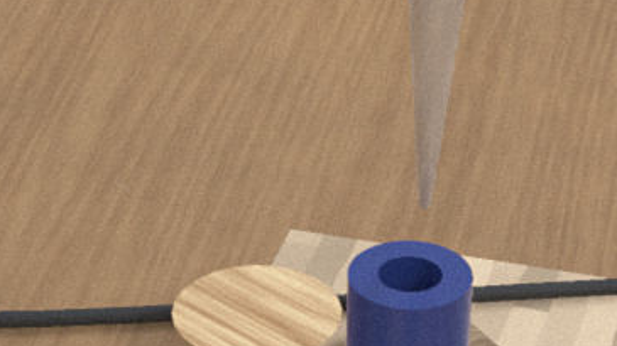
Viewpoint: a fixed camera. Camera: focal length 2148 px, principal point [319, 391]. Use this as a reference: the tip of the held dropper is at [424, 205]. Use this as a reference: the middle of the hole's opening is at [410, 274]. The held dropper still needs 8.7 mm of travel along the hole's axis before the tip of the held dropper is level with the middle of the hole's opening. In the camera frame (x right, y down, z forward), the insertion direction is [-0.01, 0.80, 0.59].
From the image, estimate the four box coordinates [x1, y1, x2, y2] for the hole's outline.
[377, 256, 442, 292]

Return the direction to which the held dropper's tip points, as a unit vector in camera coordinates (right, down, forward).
[-0.01, 0.71, 0.70]

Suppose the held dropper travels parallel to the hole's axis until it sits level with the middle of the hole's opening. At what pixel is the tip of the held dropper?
[422, 247]

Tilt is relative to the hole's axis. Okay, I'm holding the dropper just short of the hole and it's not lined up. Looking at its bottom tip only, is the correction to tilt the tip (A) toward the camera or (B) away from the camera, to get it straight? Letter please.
A

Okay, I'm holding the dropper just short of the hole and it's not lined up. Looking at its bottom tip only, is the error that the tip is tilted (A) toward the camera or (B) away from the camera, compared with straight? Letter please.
B

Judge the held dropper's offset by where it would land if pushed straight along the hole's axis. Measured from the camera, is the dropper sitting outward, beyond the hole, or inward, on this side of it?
Outward

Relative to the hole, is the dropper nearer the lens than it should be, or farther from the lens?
Farther
